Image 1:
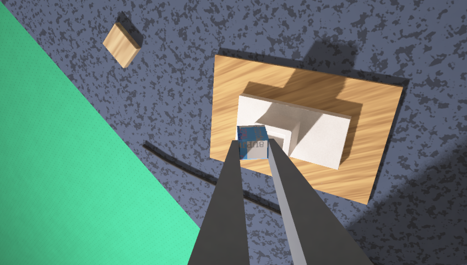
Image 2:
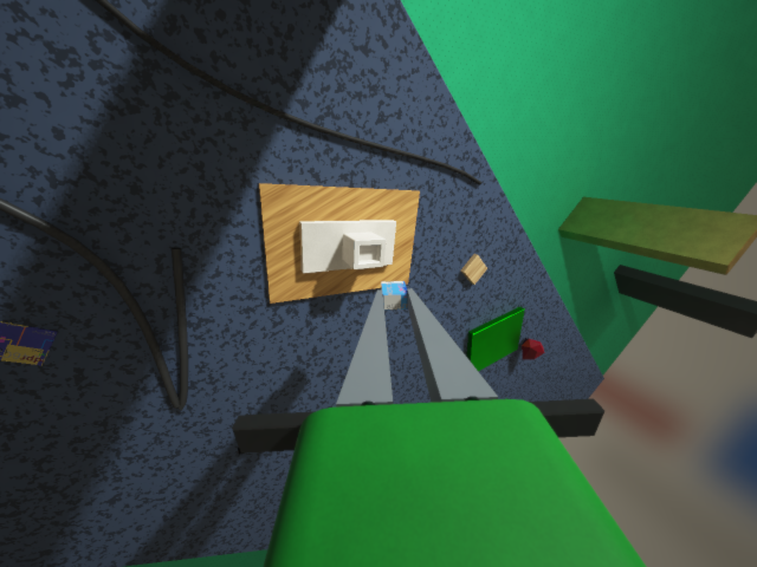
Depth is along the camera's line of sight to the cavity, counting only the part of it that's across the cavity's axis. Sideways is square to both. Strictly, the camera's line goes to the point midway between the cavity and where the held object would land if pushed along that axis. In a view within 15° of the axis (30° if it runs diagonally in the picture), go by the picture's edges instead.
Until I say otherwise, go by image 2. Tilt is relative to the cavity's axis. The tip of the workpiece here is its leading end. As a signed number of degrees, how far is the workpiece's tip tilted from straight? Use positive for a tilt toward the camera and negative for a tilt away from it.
-21°

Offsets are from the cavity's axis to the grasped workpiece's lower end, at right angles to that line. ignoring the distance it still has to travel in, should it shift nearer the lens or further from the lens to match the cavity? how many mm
nearer the lens, 14.1 mm

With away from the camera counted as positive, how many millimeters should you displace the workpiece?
-14.1 mm

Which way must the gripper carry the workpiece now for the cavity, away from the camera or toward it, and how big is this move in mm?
Toward the camera, 14.1 mm.

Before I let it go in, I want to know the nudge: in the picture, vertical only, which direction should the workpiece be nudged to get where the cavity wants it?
Up

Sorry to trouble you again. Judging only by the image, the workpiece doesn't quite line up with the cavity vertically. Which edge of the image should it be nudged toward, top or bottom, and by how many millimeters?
Top, 11.6 mm

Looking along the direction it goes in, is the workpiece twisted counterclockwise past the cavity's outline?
Yes.

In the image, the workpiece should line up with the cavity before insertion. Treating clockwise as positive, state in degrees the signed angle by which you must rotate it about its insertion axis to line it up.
+7°

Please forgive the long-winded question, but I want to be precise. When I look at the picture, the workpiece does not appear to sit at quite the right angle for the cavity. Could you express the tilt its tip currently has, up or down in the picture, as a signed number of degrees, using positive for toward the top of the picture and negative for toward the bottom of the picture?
+16°

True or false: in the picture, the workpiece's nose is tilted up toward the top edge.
True

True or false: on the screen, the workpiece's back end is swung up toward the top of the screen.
False
